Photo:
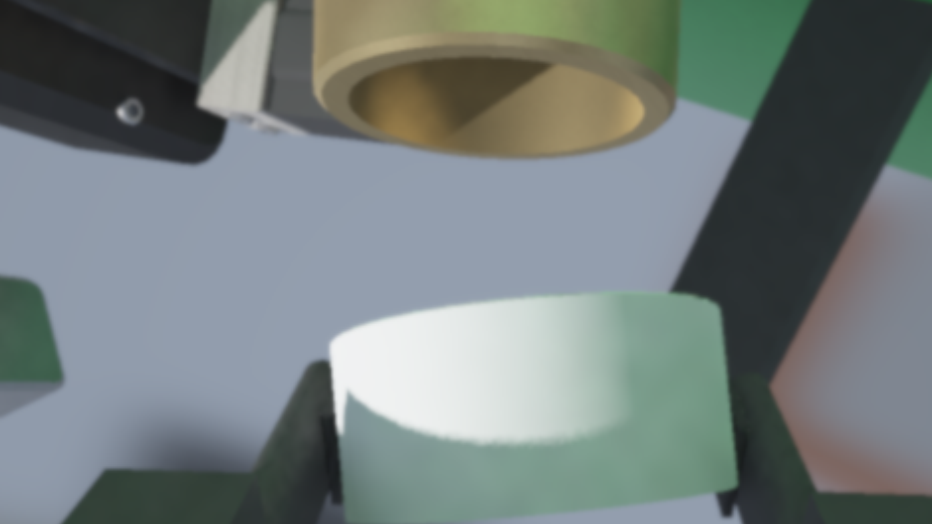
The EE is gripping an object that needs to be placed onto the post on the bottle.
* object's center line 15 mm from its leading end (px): (534, 438)
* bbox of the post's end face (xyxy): [321, 44, 668, 159]
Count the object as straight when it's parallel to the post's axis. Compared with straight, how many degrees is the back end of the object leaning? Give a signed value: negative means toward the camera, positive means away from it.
-5°
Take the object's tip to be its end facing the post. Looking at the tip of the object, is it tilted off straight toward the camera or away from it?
Away
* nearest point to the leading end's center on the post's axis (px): (490, 331)
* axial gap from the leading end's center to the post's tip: 30.1 mm
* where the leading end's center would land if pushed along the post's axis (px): (531, 115)
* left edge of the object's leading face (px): (334, 349)
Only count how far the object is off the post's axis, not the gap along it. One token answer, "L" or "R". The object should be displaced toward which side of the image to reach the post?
L
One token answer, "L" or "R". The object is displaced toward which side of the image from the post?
R
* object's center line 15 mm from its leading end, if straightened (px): (521, 438)
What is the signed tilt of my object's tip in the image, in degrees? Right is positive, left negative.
-7°
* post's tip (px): (496, 113)
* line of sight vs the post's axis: 72°
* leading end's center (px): (524, 332)
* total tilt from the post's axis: 9°
